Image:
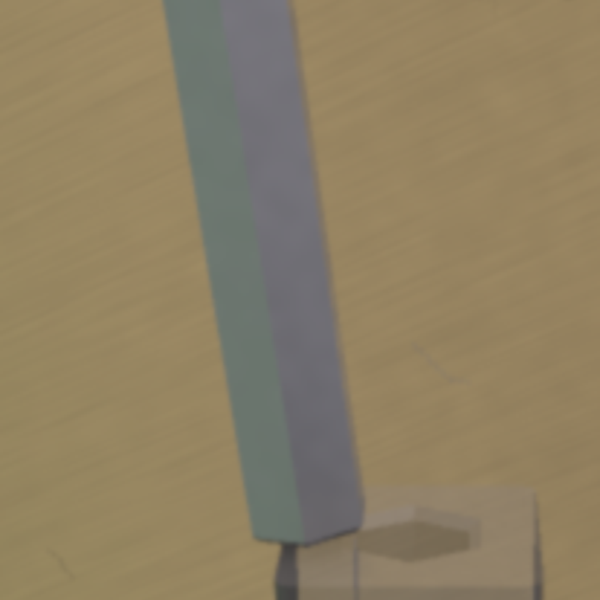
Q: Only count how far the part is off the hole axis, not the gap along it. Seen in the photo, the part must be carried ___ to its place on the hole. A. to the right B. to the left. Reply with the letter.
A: A

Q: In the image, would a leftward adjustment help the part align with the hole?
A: No

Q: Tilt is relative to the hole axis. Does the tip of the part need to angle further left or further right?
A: Further left

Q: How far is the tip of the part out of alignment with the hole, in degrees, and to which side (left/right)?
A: 6.5 degrees, right
